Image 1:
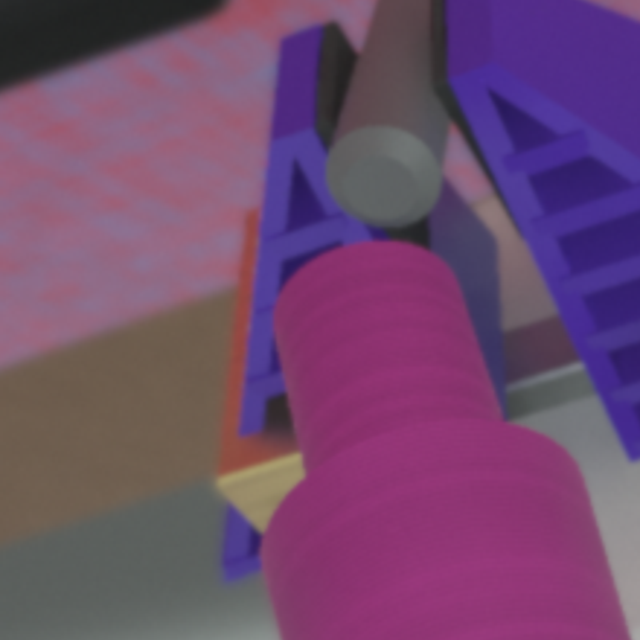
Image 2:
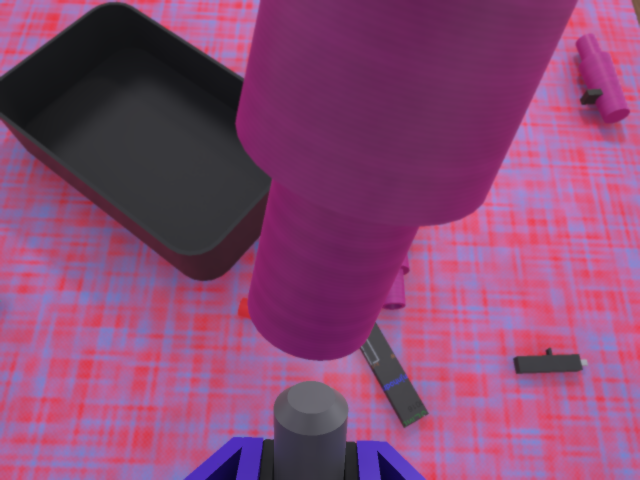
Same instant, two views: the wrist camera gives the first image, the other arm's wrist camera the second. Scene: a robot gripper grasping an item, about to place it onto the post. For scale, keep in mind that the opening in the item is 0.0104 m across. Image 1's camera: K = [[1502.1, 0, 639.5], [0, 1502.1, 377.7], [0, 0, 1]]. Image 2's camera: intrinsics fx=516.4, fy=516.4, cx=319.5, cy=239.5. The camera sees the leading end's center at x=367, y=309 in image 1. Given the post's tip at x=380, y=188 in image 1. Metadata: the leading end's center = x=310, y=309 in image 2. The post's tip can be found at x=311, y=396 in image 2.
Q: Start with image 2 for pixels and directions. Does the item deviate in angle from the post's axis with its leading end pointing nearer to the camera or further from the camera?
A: further

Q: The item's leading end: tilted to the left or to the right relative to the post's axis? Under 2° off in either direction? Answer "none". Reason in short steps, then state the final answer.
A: Leading end at x=310, y=309
30 mm back along its center line: x=391, y=64
If it were straight, that would be at x=318, y=33
The difference has a component of 68.2 px to the right
At about 11.51 px/mm, that's 68.2 / 11.51 = 5.9 mm
Its rear end leans asin(5.9 / 30) = 11° that way, so its leading end points to the left
Answer: left
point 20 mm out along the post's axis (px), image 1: x=349, y=318
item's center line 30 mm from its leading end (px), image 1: x=451, y=615
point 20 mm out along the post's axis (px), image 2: x=315, y=262
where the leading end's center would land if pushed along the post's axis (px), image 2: x=307, y=409
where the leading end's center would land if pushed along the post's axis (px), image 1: x=389, y=212

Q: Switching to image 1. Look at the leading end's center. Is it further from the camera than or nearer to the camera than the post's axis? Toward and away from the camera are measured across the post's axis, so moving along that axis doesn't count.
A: further
